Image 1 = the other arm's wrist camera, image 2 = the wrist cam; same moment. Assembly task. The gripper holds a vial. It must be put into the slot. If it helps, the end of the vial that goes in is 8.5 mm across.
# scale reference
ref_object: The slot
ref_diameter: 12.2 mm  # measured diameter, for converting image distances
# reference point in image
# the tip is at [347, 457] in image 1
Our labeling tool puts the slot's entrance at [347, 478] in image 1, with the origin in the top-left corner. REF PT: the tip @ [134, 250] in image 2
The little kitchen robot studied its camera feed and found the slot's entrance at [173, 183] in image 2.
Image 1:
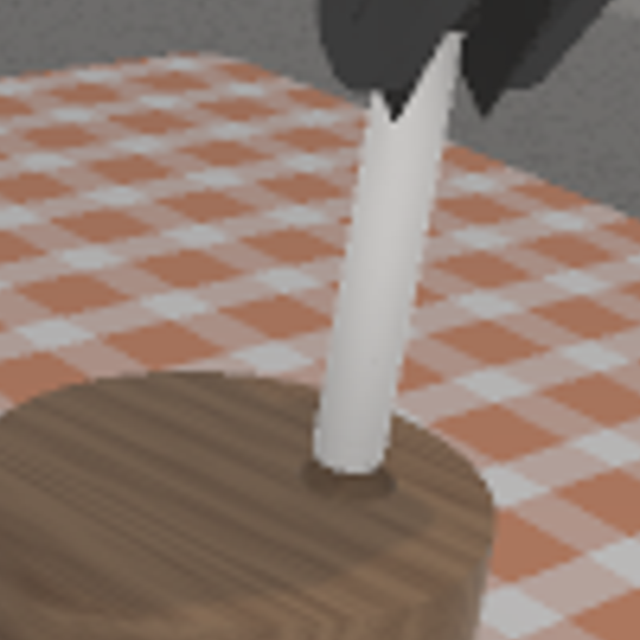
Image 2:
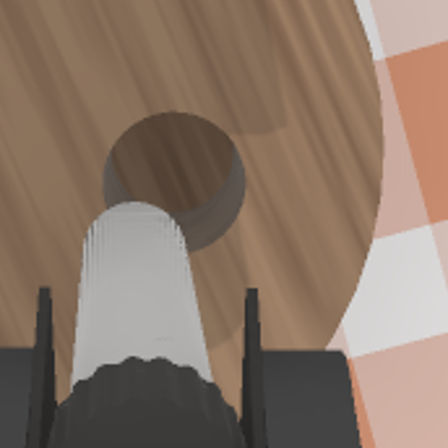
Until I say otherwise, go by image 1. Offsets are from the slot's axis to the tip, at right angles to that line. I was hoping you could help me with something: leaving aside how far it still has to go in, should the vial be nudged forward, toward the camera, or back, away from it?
back
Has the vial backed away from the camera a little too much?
No
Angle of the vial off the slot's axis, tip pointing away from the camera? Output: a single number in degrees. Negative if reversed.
+2
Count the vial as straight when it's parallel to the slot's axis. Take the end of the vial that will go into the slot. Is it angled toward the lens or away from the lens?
Away from the lens
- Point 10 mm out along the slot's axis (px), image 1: [356, 404]
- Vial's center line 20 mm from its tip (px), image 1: [375, 302]
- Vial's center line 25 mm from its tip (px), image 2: [138, 323]
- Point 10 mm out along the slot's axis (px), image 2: [174, 198]
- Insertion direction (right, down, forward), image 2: [0.08, -0.11, 0.99]
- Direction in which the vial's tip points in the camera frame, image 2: [0.05, -0.16, 0.99]
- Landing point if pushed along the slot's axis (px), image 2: [135, 240]
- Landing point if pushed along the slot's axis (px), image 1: [341, 500]
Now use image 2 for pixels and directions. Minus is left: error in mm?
-3.2 mm
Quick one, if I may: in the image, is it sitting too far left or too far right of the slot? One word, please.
left
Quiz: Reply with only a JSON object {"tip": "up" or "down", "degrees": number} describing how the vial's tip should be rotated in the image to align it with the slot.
{"tip": "down", "degrees": 3}
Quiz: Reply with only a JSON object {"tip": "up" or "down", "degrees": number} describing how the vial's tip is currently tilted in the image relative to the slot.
{"tip": "up", "degrees": 3}
